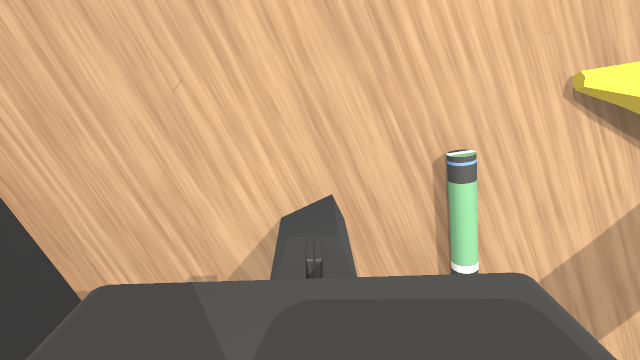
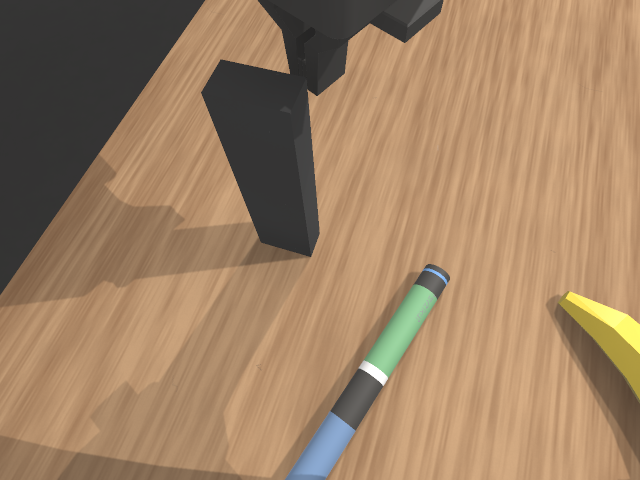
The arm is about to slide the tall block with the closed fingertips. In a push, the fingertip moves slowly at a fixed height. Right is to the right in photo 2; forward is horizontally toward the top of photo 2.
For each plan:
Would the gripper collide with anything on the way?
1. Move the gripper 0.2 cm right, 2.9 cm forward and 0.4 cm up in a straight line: No.
